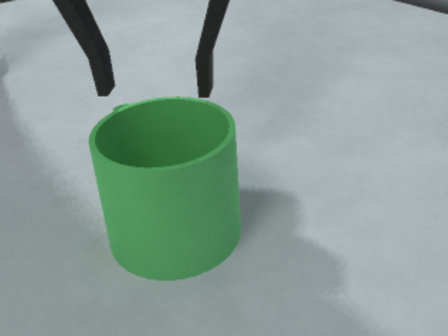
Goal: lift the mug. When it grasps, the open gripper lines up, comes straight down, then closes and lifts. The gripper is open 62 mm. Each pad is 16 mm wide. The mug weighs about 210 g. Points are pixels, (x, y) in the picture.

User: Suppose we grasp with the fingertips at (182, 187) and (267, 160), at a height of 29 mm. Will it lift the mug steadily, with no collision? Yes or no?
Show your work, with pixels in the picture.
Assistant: Way in: clear.
The fingers overlap it by 48 mm from their tips.
Width at the pads: 4 mm
Once gripped, the pads press on it about 10° from head-on.
Weight: about 210 g
Center of mass: (166, 188), 41 mm horizontally from the middle of where it's gripped
The pads can hold that.
Answer: Yes
